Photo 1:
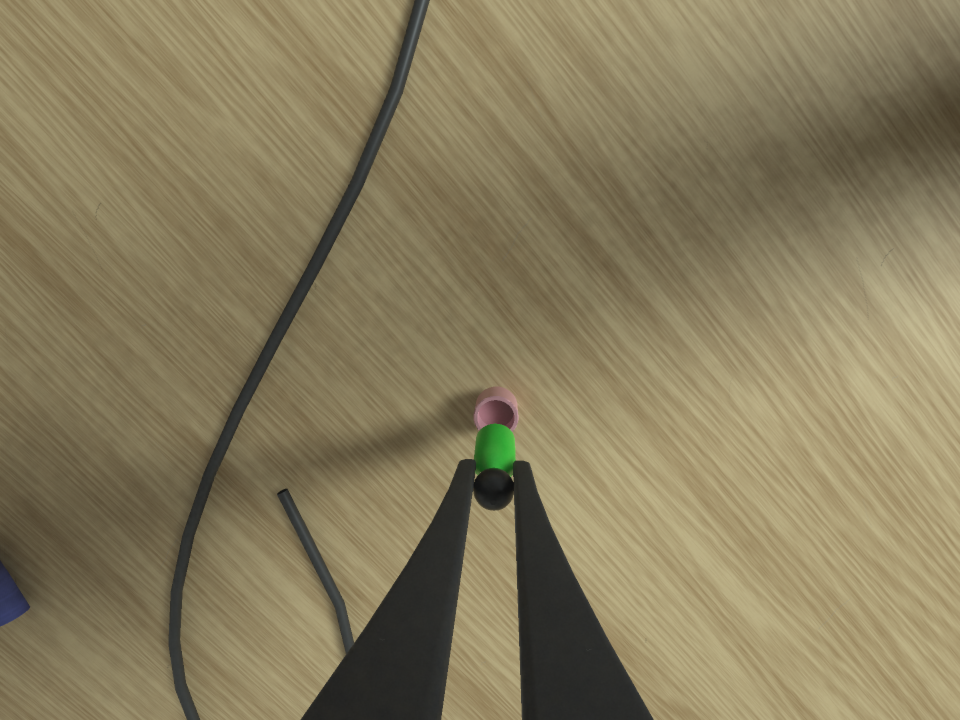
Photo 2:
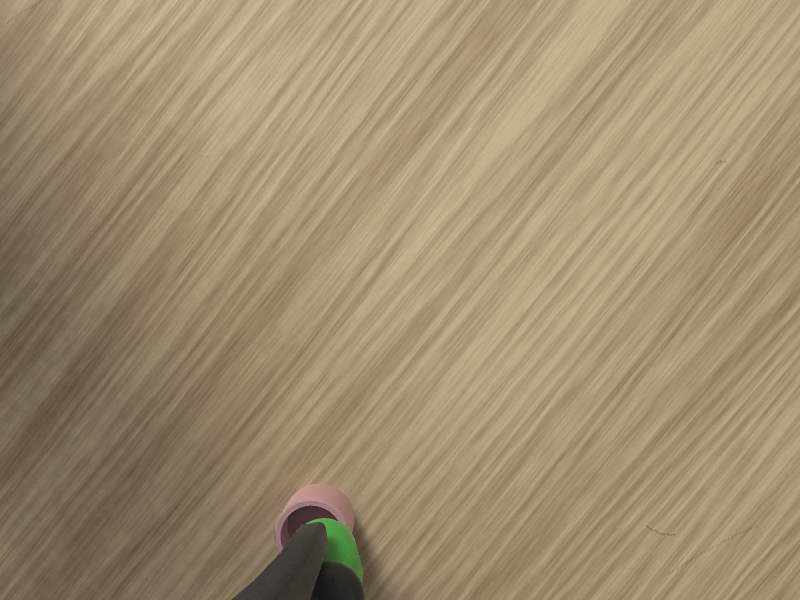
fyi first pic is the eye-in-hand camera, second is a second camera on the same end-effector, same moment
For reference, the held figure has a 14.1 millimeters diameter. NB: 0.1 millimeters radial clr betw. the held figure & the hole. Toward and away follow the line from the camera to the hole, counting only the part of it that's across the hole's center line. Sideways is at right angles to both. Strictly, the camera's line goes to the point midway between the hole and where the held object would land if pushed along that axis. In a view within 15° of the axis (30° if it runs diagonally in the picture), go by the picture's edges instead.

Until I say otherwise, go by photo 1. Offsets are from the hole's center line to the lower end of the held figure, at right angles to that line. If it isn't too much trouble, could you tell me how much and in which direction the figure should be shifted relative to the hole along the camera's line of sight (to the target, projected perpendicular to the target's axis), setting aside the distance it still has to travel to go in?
4 mm toward the camera
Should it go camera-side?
Yes.
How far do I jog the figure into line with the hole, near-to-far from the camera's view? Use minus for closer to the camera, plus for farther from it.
-4 mm
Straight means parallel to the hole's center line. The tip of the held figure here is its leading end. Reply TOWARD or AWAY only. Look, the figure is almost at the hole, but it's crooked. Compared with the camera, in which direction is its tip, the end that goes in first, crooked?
TOWARD
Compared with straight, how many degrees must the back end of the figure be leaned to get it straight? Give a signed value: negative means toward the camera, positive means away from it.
-10°
